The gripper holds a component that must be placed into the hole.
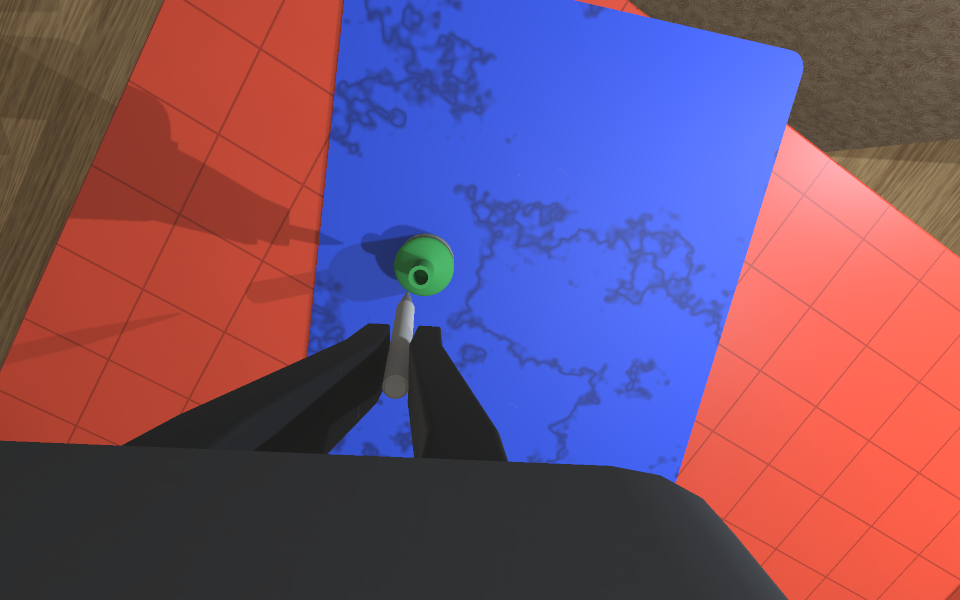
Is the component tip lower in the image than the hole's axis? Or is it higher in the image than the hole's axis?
lower

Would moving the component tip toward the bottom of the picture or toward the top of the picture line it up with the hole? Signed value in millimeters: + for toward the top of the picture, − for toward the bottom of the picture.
4

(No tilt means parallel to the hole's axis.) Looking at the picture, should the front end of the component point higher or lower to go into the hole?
lower

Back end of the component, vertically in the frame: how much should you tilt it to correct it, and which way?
4°, up

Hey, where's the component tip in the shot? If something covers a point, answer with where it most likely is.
(407, 293)

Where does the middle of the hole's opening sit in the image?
(420, 277)

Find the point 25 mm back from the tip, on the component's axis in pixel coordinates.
(405, 308)

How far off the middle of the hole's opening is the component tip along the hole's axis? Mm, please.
Can't tell exactly when looking along the axis: probably 16 to 43 mm. A side view would settle it.

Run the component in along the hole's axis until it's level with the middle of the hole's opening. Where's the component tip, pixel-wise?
(411, 284)

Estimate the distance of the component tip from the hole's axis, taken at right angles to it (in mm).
7
